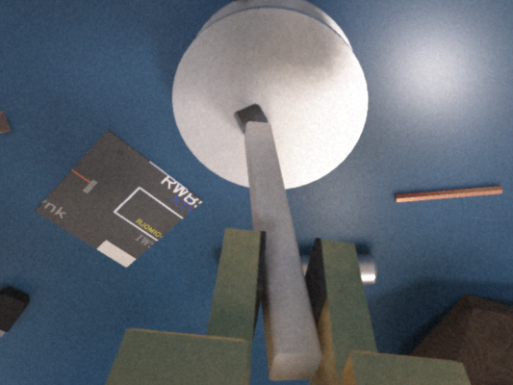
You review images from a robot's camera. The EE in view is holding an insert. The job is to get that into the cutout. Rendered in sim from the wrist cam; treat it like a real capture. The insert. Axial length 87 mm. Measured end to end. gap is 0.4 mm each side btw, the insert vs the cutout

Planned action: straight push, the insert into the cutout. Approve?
No. Tilt the insert's rear end 8 deg left, pivoting on its leading end. Turn it 33 deg counterclockwise, as seen from its rear end. Move the insert 3 mm left and 3 mm towards the camera. Then push it straight in.
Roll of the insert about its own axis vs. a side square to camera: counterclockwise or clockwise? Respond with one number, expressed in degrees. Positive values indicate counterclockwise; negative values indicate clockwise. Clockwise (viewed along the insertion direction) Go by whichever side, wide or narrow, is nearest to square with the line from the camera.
-15
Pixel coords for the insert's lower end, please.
(257, 133)
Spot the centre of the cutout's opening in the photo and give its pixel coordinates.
(251, 120)
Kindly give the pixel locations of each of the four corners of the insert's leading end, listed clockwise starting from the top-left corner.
(246, 121), (271, 123), (268, 144), (243, 142)
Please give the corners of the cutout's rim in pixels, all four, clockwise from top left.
(233, 113), (257, 103), (269, 126), (245, 136)
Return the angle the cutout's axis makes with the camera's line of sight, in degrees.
26 deg
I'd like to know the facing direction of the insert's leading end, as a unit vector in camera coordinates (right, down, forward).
[-0.13, -0.57, 0.81]
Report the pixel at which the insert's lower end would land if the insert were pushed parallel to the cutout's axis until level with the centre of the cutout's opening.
(258, 129)
